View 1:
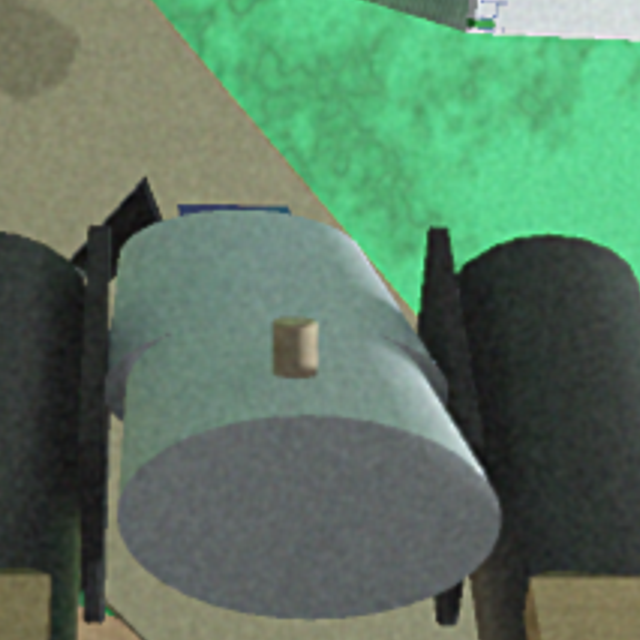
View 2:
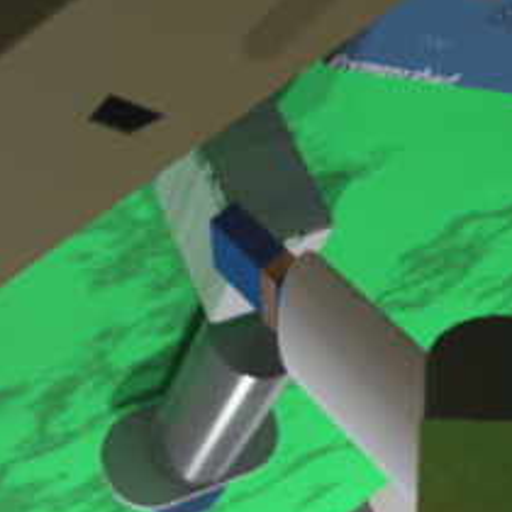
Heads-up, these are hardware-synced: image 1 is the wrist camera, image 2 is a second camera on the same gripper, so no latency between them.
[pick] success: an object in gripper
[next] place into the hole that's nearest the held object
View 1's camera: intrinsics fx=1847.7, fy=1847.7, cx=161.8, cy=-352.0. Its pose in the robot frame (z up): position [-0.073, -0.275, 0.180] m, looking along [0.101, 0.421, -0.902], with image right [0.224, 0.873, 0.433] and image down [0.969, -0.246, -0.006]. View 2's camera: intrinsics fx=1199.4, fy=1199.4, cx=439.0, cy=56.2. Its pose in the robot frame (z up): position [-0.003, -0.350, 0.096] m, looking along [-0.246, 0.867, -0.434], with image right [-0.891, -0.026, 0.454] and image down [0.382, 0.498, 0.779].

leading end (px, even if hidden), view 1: (232, 225)
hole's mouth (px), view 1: (119, 237)
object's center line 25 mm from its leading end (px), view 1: (246, 277)
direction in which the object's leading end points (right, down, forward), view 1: [0.00, 0.16, 0.99]
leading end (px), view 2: (223, 237)
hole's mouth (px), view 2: (123, 116)
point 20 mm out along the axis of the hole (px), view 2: (183, 256)
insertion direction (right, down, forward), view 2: [-0.45, -0.78, 0.43]
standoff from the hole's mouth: 18.3 mm
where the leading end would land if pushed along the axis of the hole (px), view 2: (168, 114)
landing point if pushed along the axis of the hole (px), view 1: (142, 172)
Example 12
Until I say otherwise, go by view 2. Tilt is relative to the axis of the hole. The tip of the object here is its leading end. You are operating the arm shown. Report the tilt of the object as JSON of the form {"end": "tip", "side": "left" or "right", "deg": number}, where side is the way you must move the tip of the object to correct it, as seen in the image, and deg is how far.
{"end": "tip", "side": "right", "deg": 15}
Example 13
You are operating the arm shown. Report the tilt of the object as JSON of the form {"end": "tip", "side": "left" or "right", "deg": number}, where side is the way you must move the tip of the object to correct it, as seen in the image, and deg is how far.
{"end": "tip", "side": "right", "deg": 15}
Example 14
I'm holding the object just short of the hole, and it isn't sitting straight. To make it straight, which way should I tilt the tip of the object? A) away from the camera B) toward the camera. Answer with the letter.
B
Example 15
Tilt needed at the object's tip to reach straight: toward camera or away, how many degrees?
Toward, 23°
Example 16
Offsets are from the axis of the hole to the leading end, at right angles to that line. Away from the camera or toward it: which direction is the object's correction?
Toward the camera.
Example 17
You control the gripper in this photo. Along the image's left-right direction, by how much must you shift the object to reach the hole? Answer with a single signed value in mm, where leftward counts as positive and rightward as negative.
+5.1 mm
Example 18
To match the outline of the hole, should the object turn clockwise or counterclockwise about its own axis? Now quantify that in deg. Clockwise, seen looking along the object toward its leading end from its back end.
counterclockwise, 43°
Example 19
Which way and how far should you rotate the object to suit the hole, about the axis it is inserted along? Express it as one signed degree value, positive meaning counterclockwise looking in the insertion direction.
+43°
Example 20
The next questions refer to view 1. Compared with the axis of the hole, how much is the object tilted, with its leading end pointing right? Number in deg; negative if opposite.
25
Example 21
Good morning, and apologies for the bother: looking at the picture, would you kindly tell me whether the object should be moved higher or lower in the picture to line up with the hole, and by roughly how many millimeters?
Lower, by 5.9 mm
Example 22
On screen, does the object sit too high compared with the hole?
Yes
